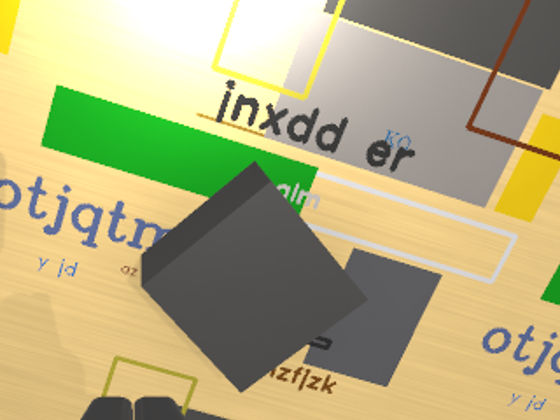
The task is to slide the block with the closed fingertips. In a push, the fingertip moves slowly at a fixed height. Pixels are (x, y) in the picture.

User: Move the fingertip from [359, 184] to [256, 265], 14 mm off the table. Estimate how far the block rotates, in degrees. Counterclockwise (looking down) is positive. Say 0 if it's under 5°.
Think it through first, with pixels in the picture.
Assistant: In the picture, it goes mostly left.
The center of mass is at [247, 276]. Projected to the push's height, it's at [246, 272].
The push's line passes through the center of mass.
Pushing left, through the center of mass, slides it with almost no turn.
Answer: 0
